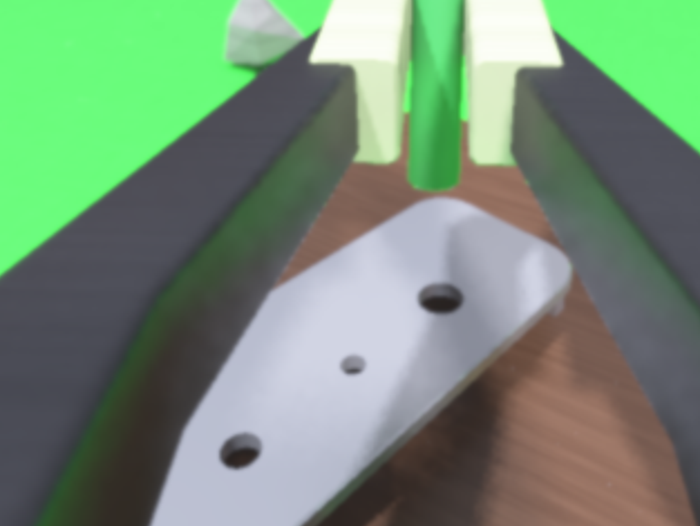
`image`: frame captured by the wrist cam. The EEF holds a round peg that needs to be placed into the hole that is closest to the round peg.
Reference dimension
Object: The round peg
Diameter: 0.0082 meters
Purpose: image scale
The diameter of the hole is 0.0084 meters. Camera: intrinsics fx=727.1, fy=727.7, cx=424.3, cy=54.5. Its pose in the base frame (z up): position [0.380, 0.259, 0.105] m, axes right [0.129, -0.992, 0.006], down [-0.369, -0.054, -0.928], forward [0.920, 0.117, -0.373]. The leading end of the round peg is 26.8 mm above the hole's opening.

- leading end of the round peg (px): x=434, y=181
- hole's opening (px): x=440, y=298
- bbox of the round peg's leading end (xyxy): [408, 172, 459, 192]
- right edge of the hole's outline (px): x=463, y=298
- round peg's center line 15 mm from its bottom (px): x=436, y=90
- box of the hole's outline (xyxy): [417, 282, 463, 314]
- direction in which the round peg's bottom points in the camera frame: [-0.02, 0.98, 0.21]
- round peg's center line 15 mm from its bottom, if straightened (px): x=435, y=96
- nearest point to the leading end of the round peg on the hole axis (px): x=442, y=167
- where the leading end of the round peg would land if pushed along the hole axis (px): x=432, y=315
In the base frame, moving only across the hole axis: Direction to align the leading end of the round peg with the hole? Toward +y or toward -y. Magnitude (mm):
1 mm -y
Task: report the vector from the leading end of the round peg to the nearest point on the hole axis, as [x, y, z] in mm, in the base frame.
[4.6, -0.9, 0.0]
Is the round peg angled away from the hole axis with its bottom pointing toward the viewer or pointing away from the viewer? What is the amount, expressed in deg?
9.6° toward
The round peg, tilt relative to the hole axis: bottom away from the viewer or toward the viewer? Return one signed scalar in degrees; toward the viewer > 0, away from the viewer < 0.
9.6
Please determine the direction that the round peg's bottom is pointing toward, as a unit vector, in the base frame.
[-0.17, -0.01, -0.99]
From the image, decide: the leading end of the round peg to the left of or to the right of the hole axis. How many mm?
1 mm left
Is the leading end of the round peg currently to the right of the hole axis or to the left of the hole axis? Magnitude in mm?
1 mm left
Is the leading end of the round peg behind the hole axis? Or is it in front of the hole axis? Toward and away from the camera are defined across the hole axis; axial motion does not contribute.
in front
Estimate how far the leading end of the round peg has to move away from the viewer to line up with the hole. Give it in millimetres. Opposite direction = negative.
5
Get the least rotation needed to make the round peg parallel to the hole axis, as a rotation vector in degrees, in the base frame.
[0, -10, 0]
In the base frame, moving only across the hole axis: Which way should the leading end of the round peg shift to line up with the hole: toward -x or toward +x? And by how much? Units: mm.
5 mm +x
